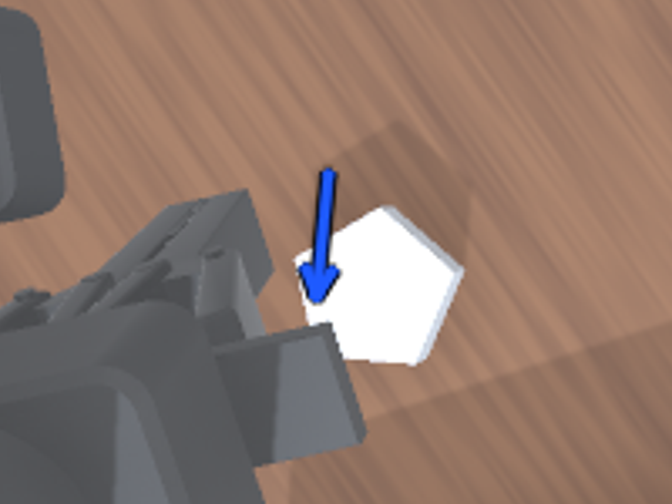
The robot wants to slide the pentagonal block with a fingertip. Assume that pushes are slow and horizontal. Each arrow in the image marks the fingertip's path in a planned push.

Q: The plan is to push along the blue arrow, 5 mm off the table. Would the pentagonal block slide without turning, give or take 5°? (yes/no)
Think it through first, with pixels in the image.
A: The push goes from (328, 173) to (316, 296).
In the image, it goes mostly down.
The center of mass is at (378, 289).
The push's line passes left of the center of mass.
Pushing down, left of the center of mass, turns it counterclockwise.
Answer: no
